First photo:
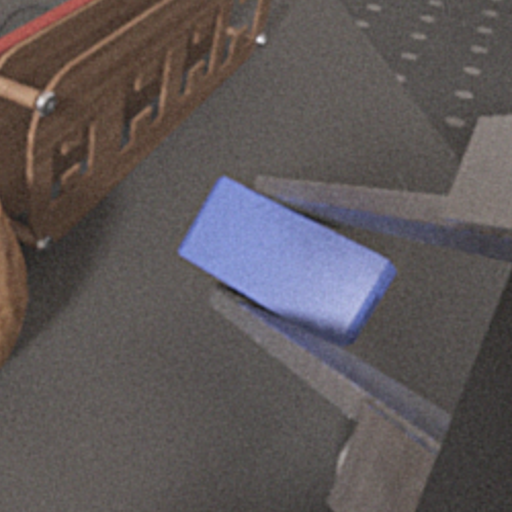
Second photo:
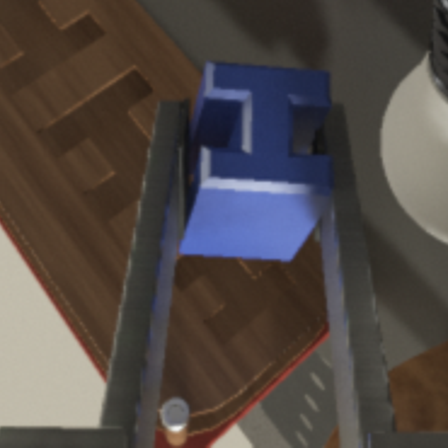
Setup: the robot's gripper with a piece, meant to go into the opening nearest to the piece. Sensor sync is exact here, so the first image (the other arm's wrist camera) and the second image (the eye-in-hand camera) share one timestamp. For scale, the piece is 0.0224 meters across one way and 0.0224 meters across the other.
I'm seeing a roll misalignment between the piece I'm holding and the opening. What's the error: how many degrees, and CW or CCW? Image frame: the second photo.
41° CW
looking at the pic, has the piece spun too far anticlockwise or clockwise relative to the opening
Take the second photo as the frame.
clockwise
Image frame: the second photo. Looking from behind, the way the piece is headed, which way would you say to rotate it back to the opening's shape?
Counterclockwise.
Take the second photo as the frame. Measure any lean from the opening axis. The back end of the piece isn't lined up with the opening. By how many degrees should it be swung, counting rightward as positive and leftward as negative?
-6°
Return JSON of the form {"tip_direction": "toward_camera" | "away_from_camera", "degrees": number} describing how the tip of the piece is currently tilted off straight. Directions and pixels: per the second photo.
{"tip_direction": "away_from_camera", "degrees": 5}
